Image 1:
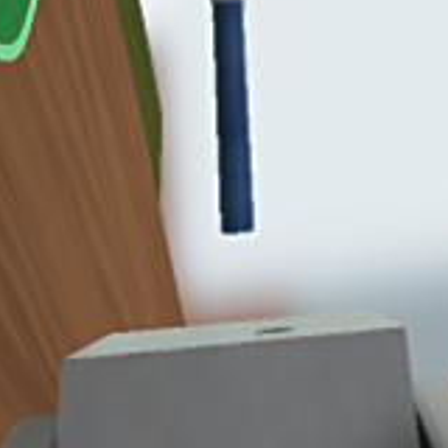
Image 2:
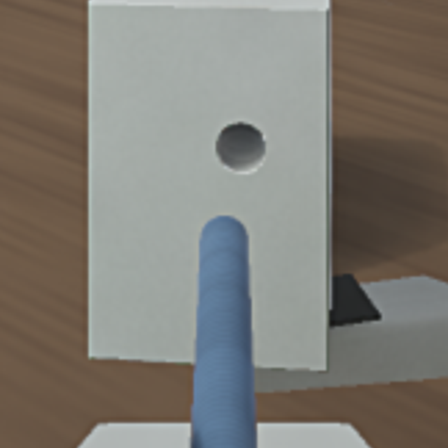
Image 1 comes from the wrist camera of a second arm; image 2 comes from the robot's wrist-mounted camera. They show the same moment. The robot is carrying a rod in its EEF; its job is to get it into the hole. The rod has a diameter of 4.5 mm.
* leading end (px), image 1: (237, 233)
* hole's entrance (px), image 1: (272, 330)
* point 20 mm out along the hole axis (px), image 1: (262, 159)
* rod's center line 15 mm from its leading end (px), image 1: (232, 112)
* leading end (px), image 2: (224, 237)
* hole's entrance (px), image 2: (241, 148)
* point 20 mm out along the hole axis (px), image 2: (221, 245)
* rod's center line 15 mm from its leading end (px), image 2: (224, 329)
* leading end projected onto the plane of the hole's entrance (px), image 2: (235, 183)
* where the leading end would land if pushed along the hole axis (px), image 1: (242, 333)
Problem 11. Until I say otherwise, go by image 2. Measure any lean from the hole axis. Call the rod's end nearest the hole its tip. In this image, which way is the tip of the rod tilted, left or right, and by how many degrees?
Left, 5 degrees
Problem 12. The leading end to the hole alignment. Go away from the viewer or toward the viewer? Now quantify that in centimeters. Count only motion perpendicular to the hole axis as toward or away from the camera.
0.37 cm toward
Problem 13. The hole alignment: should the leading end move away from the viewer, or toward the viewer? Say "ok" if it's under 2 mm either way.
toward
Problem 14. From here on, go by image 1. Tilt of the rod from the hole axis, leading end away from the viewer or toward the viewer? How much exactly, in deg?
6° away
